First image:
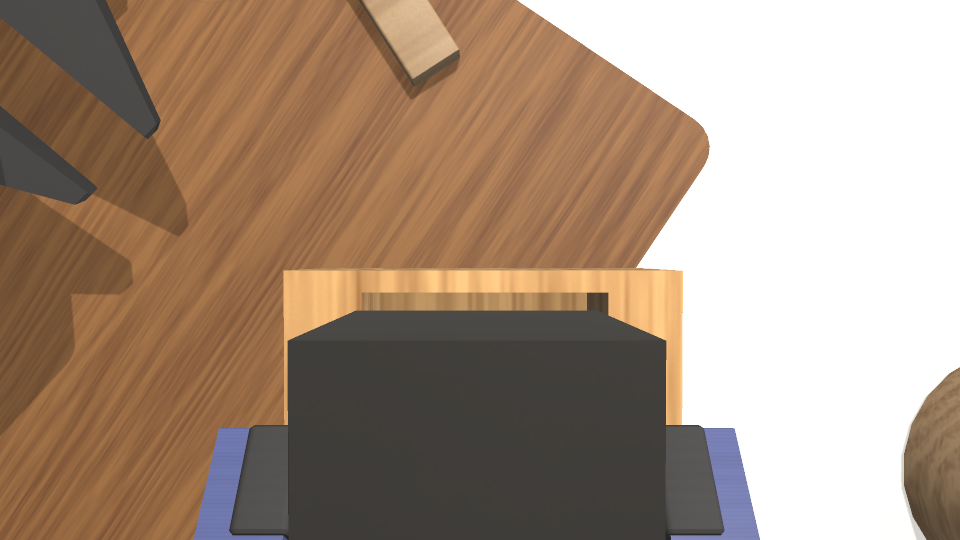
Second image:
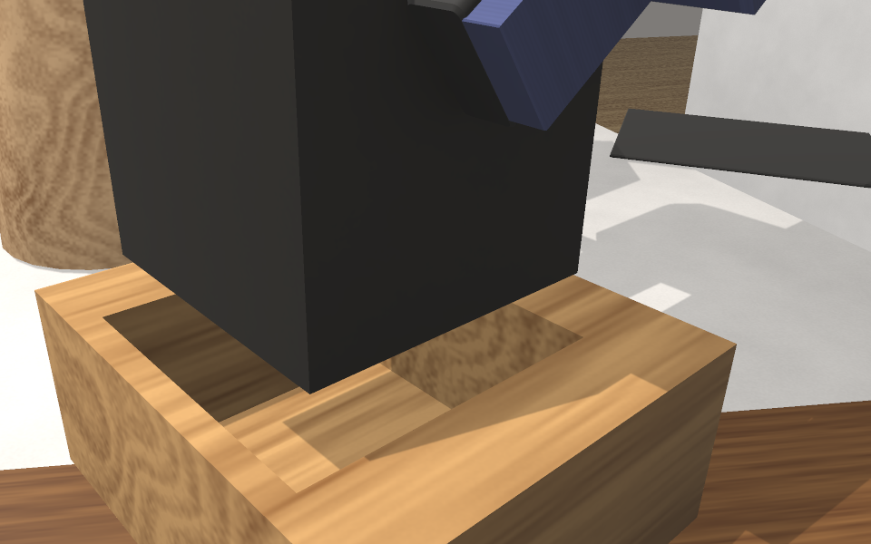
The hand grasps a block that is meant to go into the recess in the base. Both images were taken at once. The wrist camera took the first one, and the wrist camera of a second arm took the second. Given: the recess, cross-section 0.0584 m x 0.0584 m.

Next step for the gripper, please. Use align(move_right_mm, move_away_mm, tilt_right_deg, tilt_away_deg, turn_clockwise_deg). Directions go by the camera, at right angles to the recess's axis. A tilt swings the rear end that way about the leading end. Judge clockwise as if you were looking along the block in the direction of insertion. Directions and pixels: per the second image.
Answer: align(-1.4, 1.4, 0, 0, 0)
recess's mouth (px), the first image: [484, 415]
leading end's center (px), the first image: [476, 430]
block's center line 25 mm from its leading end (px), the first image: [476, 465]
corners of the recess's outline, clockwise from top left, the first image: [361, 292], [608, 292], [607, 537], [362, 537]
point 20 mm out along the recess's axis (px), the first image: [486, 437]
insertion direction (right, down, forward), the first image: [0.00, -0.02, 1.00]
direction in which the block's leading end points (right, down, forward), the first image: [0.00, -0.02, 1.00]
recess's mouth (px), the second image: [341, 327]
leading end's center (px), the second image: [349, 264]
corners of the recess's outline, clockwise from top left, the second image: [102, 317], [367, 233], [583, 337], [296, 493]
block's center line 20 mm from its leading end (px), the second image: [346, 144]
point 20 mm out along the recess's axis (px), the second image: [339, 218]
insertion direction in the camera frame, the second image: [-0.03, 0.90, 0.44]
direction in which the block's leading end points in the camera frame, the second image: [-0.03, 0.90, 0.43]
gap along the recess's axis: 12.6 mm
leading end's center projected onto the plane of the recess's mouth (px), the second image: [350, 331]
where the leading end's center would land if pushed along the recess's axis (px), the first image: [476, 416]
